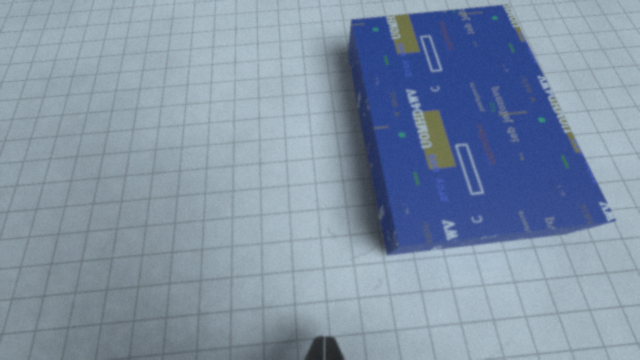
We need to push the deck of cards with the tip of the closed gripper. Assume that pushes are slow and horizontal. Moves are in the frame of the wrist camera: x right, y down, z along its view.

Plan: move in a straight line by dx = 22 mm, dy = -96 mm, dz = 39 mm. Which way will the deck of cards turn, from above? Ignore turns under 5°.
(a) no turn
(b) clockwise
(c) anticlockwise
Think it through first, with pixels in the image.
The push goes from (324, 340) to (374, 69).
In the image, it goes mostly up.
The center of mass is at (452, 119). Projected to the push's height, it's at (455, 115).
The push's line passes left of the center of mass.
Pushing up, left of the center of mass, turns it clockwise.
Answer: b

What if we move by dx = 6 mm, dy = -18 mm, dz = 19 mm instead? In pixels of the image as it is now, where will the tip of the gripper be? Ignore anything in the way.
(341, 262)

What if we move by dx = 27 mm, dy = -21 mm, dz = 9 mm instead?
(404, 263)
